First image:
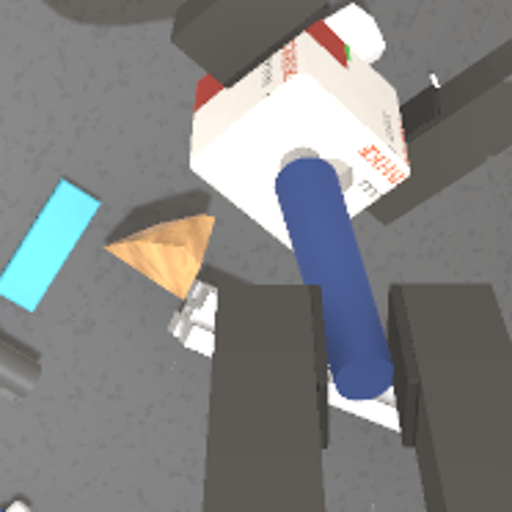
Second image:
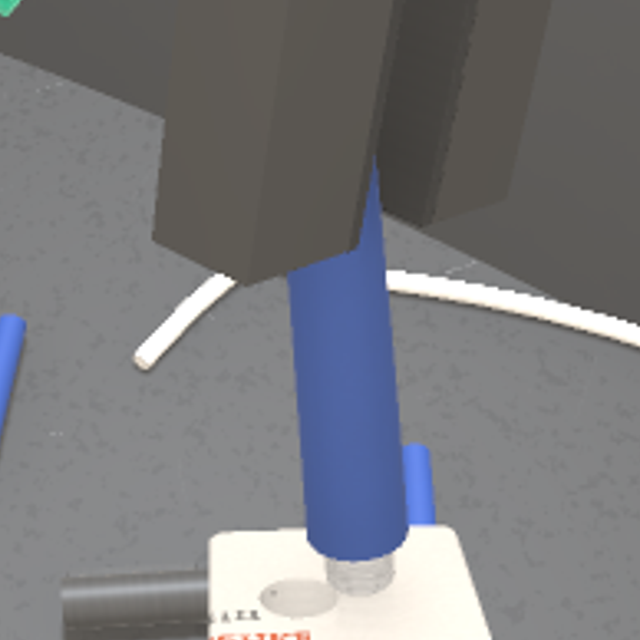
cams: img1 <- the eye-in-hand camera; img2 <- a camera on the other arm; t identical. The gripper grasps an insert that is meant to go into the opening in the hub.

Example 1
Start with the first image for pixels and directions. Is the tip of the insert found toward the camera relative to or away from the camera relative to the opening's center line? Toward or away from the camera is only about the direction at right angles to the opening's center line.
Toward
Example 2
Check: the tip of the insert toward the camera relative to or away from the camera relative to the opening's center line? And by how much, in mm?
Toward, 4.7 mm
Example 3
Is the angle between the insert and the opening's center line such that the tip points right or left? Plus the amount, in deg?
Left, 8 deg
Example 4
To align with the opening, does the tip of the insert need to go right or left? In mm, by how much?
Right, 4.9 mm
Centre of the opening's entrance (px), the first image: (329, 177)
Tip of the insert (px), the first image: (300, 164)
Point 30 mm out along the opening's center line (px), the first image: (339, 292)
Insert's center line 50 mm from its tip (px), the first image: (361, 368)
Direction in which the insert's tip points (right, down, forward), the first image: [-0.16, -0.66, 0.73]
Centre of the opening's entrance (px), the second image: (298, 597)
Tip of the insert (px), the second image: (360, 576)
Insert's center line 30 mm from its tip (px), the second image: (341, 323)
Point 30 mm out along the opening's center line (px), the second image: (295, 330)
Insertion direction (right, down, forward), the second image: [0.03, 0.84, 0.55]
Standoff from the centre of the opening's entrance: 1.9 mm
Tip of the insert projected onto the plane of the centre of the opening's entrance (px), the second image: (360, 591)
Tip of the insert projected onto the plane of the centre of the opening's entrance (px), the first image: (300, 157)
